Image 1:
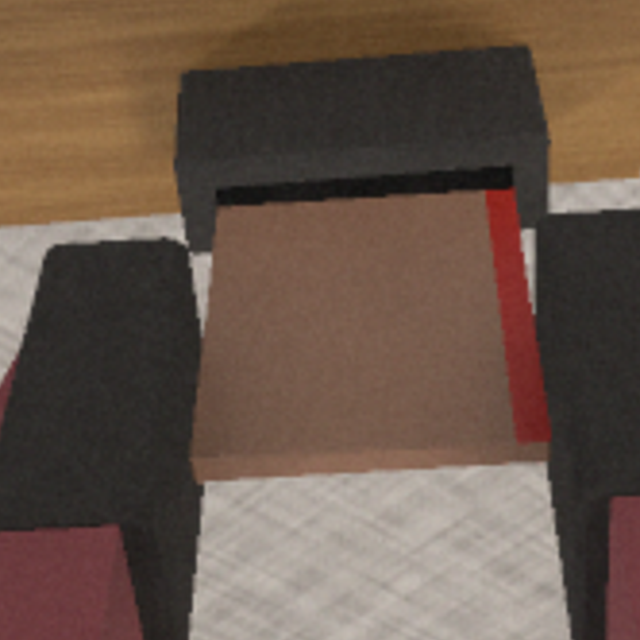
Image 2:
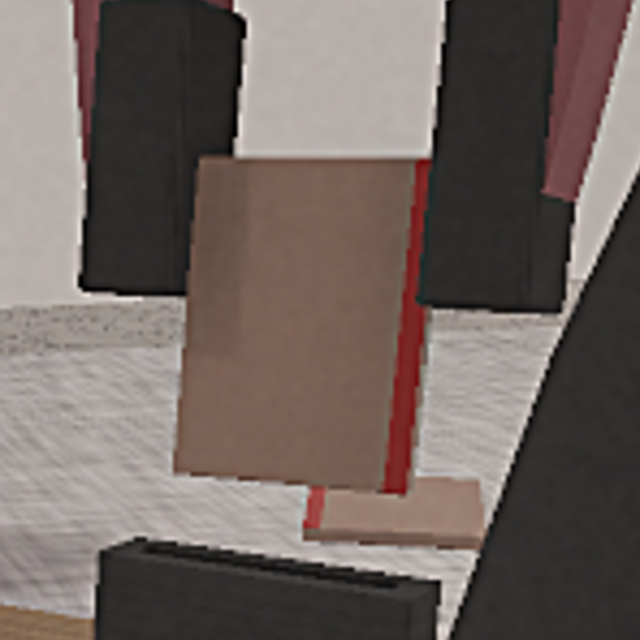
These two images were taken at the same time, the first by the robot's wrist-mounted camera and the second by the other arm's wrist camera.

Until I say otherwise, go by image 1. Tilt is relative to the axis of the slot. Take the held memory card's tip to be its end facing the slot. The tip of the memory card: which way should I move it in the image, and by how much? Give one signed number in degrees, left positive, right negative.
2°

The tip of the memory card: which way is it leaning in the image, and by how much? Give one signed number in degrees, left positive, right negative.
-2°

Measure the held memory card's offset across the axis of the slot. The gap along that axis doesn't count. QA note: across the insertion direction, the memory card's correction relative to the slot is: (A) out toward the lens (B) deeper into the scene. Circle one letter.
B

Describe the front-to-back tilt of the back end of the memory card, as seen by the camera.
Leaning toward the camera

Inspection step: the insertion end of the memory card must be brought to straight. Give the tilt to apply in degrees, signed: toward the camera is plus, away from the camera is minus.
6°

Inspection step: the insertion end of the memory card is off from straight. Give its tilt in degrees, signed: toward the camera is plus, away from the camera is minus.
-6°
